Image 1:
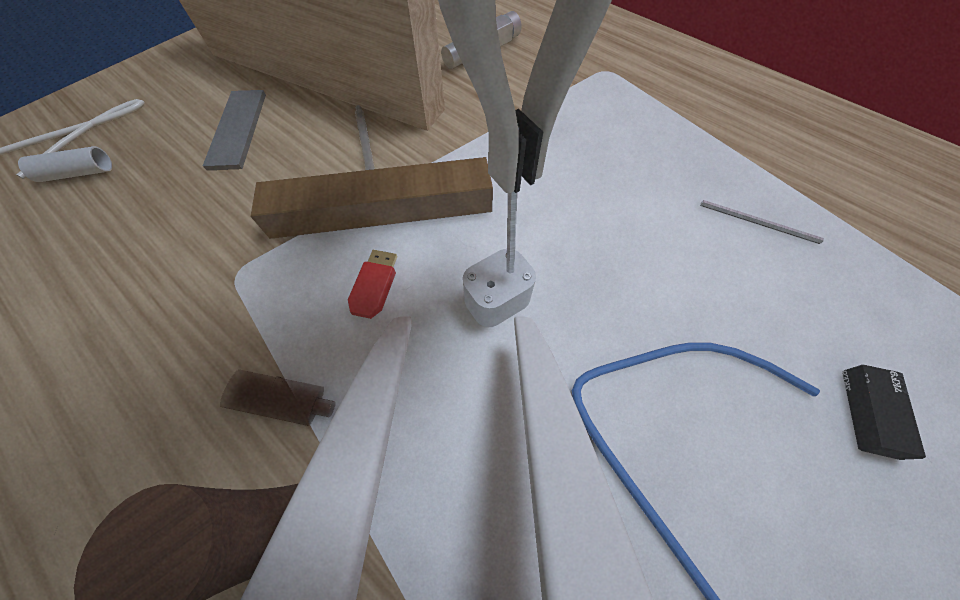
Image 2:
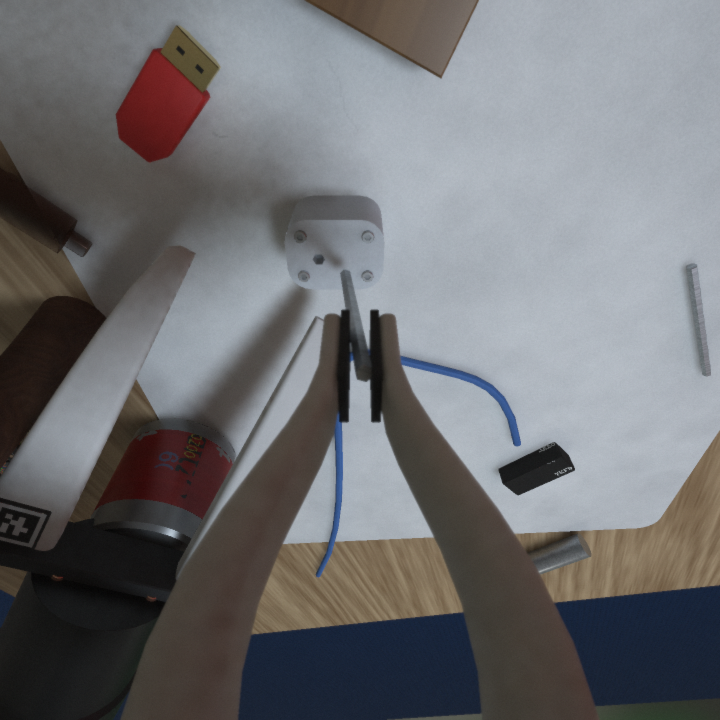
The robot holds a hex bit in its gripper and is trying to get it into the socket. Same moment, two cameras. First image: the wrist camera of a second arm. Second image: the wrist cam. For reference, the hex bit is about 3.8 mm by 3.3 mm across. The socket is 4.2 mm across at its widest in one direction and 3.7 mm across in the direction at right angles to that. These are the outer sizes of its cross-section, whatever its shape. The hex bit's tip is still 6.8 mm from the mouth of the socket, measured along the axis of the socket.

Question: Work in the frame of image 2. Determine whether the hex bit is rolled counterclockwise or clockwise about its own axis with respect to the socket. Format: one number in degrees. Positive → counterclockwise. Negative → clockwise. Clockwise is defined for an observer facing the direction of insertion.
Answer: -19

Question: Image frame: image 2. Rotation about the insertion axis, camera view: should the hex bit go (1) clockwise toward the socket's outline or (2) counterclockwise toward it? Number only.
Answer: 2

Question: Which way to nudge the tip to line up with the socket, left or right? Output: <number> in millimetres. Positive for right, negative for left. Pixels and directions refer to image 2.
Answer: -9.5

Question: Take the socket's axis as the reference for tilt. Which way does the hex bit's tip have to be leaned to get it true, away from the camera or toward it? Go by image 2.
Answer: Toward

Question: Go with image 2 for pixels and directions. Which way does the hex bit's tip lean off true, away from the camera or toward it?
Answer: Away

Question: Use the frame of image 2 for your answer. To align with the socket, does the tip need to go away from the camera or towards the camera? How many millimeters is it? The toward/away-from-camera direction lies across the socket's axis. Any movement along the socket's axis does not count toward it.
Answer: towards, 0.8 mm

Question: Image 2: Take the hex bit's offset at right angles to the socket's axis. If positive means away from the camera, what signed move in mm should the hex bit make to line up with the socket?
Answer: -0.8 mm

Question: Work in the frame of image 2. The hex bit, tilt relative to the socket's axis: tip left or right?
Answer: left

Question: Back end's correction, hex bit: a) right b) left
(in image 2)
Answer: b

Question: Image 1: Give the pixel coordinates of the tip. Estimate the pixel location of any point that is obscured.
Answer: (510, 270)

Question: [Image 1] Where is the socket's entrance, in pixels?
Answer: (490, 284)

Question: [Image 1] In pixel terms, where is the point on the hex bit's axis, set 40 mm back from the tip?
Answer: (512, 197)

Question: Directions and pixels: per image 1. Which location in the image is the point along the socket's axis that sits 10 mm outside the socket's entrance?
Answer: (491, 273)

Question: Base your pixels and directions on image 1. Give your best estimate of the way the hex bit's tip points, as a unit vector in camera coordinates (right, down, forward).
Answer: [0.05, 0.63, 0.77]

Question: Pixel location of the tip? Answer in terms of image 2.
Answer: (345, 274)

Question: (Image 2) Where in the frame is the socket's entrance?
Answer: (318, 259)

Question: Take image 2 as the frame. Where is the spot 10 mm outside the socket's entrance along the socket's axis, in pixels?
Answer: (316, 273)

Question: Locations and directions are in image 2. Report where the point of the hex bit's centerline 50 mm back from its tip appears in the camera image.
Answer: (357, 336)

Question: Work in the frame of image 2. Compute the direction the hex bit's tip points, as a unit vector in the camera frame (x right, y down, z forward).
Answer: [-0.08, -0.46, 0.88]

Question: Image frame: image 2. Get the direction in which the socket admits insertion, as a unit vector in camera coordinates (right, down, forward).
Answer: [0.00, -0.64, 0.77]

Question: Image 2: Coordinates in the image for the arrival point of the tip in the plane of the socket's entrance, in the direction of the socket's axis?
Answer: (346, 265)

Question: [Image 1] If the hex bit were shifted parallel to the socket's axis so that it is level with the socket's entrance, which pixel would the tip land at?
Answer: (509, 278)

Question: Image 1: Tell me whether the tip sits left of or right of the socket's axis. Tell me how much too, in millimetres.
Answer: right, 8.5 mm

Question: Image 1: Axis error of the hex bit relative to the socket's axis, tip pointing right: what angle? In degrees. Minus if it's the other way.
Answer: 4

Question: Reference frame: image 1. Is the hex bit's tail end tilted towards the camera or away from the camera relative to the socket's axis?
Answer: away
